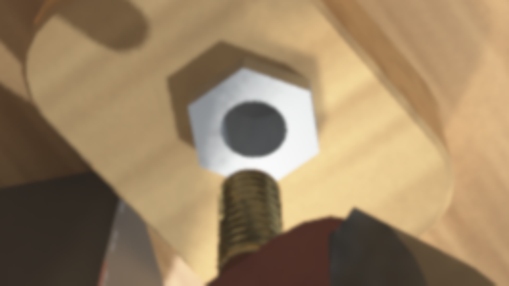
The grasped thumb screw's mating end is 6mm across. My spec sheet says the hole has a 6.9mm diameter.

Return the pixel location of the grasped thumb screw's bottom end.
[249, 192]

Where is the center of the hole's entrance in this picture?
[254, 129]

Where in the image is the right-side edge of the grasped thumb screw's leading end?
[280, 193]

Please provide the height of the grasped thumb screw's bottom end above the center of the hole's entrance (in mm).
10.0 mm

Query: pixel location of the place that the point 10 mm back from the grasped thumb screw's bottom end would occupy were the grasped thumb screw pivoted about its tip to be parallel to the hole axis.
[244, 268]

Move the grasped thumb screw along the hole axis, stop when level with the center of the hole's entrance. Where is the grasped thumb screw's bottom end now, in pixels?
[253, 129]

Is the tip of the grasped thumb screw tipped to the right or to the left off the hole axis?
left

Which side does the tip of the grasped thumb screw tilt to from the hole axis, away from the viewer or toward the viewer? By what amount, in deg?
toward, 2 deg
